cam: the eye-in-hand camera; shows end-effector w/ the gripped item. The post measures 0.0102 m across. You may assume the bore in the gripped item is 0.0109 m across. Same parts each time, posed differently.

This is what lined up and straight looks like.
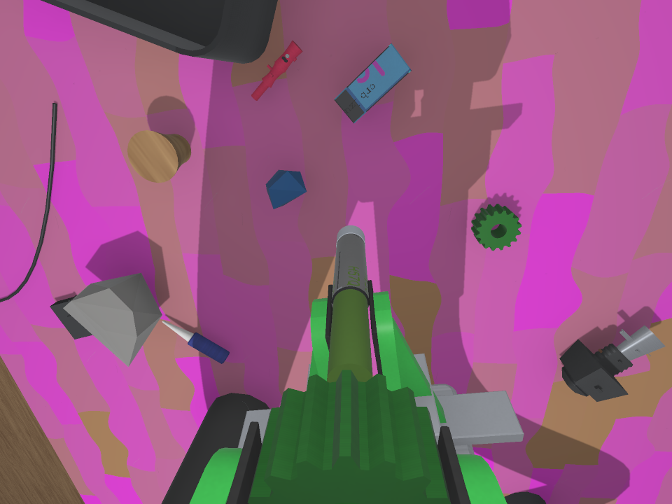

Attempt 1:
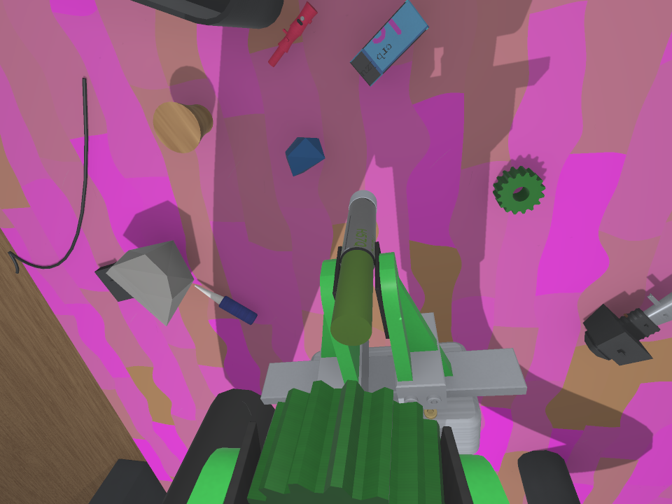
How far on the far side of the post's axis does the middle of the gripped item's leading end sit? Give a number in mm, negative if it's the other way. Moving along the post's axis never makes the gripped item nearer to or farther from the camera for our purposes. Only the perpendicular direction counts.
1

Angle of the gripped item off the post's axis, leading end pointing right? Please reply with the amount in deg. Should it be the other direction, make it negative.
3.6

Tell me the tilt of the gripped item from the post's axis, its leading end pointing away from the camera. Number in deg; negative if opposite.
-5.5
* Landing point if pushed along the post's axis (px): [361, 336]
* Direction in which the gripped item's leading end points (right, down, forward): [0.16, -0.58, 0.80]
